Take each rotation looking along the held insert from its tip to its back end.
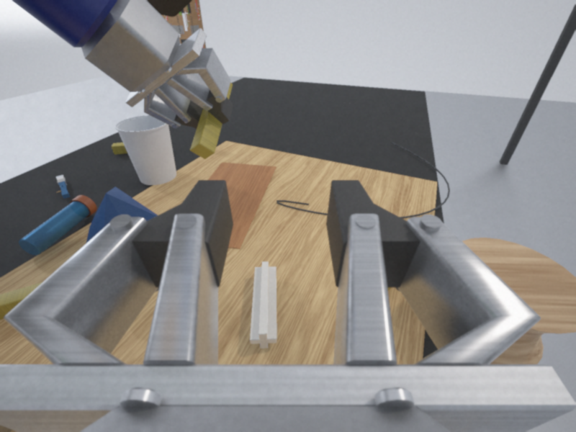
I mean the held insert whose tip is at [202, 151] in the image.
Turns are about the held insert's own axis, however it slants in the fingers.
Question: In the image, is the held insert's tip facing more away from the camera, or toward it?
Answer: toward
